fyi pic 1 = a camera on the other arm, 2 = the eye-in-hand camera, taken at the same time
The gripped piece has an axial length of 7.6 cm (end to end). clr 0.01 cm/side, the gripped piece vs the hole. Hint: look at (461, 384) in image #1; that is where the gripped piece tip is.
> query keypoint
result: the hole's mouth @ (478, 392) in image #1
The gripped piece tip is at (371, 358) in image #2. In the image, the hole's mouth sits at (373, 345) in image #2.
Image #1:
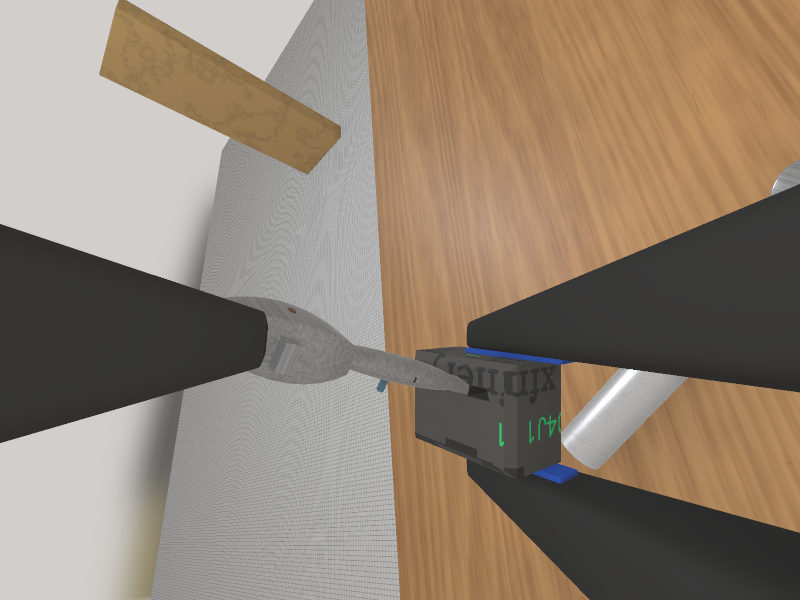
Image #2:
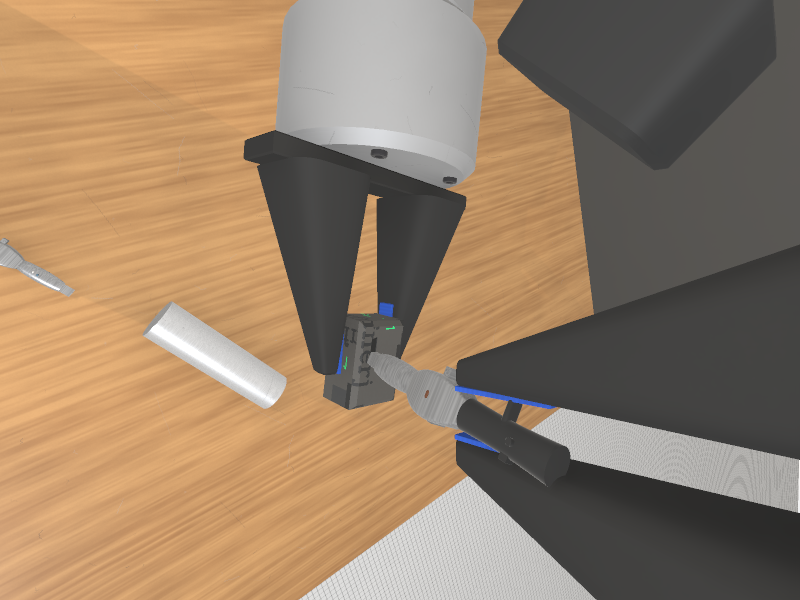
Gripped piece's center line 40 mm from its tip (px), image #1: (281, 339)
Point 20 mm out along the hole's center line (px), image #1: (397, 408)
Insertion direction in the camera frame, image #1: [0.80, 0.00, 0.60]
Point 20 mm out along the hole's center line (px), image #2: (418, 360)
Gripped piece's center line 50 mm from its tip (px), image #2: (465, 413)
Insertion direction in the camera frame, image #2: [-0.72, -0.15, 0.68]
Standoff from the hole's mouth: 1 mm
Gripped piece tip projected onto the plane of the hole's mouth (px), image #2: (370, 357)
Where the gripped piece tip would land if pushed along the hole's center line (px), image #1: (463, 384)
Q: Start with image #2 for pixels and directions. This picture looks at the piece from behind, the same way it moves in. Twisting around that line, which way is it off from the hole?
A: Clockwise.
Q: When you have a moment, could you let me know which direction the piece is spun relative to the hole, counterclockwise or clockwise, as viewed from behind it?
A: Clockwise
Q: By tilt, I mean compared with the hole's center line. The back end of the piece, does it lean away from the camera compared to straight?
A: No
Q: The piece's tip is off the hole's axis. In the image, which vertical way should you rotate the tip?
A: Down
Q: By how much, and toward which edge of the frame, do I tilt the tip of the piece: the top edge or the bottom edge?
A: 4.6° toward the bottom edge
